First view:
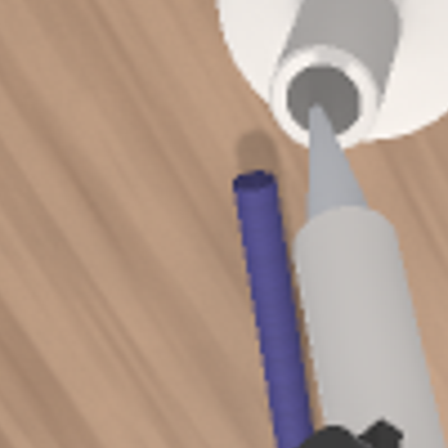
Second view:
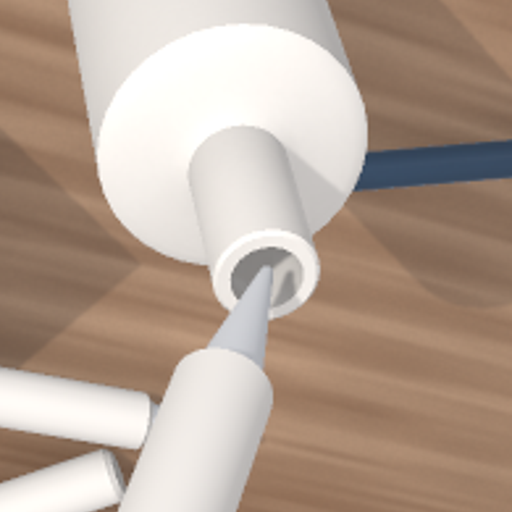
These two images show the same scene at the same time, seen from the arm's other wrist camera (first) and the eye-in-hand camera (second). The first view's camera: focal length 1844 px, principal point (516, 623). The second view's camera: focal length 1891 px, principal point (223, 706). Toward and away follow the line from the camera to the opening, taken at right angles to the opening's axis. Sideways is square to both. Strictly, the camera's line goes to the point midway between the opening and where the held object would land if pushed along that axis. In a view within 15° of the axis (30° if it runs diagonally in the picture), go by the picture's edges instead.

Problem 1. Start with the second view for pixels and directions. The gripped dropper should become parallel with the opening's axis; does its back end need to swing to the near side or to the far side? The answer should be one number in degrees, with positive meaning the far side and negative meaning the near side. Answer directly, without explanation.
6

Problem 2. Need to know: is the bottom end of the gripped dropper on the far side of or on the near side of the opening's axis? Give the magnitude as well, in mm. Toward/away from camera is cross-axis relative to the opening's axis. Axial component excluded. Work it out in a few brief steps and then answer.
The second view: tip at (267, 271), opening at (267, 278)
The first view: tip at (316, 110), opening at (323, 101)
Let g be the gap along the axis, d the offset away from the second view's camera, and s the offset to the right in the second view
s ≈ 0.2 mm
In the second view it looks -0.6 mm out along the axis: 0.6 g + 0.8 d = -0.6
In the first view it looks 1.1 mm out along the axis: 0.43 g - 0.89 d - 0.14 s = 1.1
Solving: g = 0.4 mm, d = -1.1 mm
=> 1.1 mm to the near side
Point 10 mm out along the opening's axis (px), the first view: (308, 146)
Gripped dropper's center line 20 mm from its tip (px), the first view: (346, 253)
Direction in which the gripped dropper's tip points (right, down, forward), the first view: [-0.20, -0.80, 0.56]
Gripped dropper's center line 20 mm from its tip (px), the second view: (220, 397)
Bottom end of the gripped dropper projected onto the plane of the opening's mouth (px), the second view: (266, 269)
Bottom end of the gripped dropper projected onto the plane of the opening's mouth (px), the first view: (317, 109)

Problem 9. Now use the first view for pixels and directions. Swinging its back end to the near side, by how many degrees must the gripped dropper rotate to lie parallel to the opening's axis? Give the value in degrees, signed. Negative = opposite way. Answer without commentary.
9

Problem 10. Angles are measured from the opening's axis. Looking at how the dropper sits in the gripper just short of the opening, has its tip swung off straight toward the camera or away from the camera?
Its tip has swung 9° toward the camera.
